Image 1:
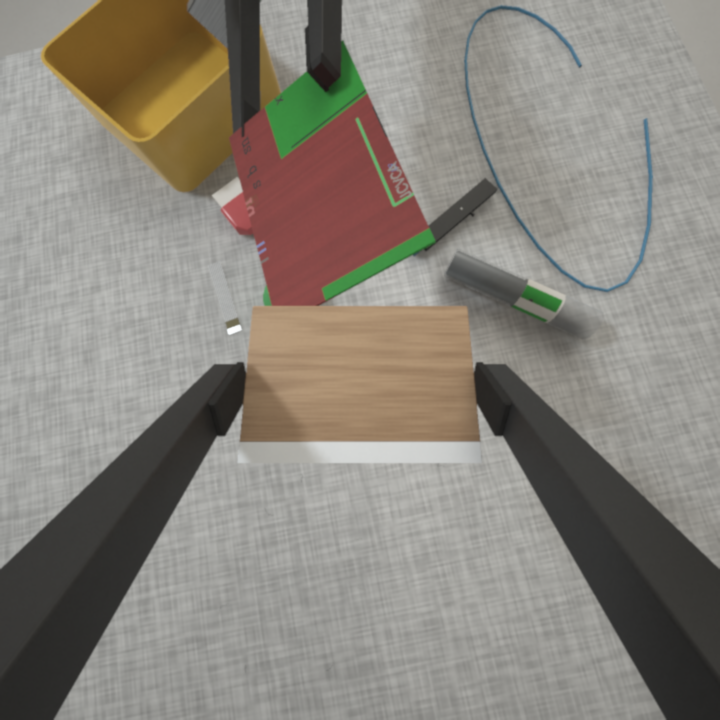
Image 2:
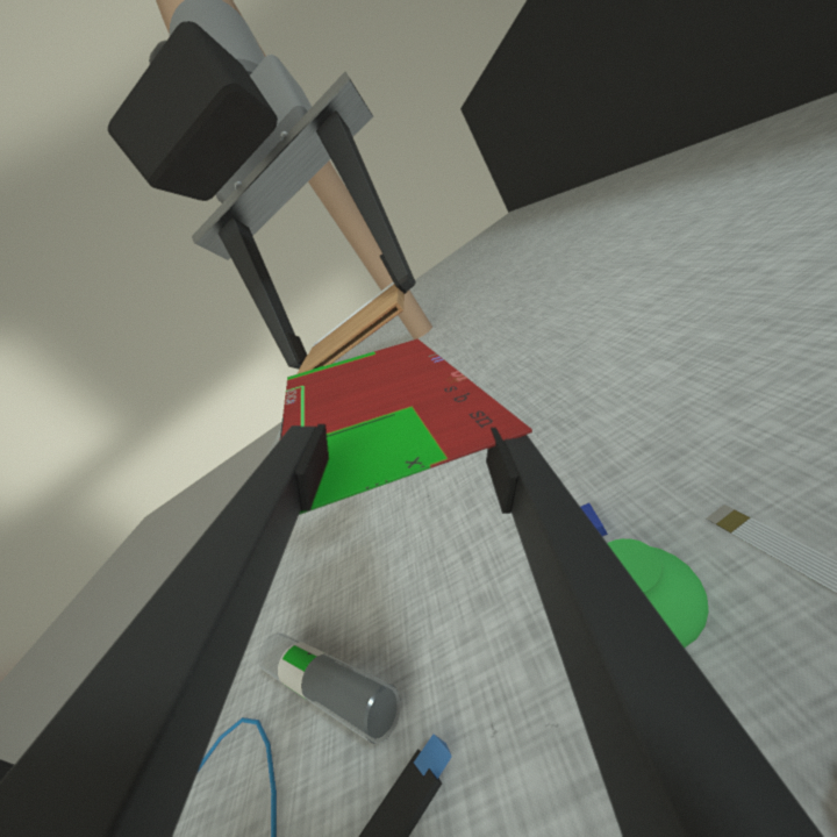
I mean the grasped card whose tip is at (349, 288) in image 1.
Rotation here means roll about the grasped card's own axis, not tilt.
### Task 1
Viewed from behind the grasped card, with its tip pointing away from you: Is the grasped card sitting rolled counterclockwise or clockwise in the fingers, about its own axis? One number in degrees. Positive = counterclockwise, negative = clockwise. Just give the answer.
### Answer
14
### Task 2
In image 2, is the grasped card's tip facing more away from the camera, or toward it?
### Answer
Away
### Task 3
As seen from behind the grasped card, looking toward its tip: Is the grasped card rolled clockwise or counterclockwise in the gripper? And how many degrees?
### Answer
Counterclockwise, 14°
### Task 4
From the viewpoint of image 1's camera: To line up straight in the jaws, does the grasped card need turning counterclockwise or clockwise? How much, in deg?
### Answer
Counterclockwise, 14°
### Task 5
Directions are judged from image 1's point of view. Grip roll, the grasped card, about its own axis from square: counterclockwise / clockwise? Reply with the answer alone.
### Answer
Clockwise
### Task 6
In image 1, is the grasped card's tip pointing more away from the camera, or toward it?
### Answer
Toward
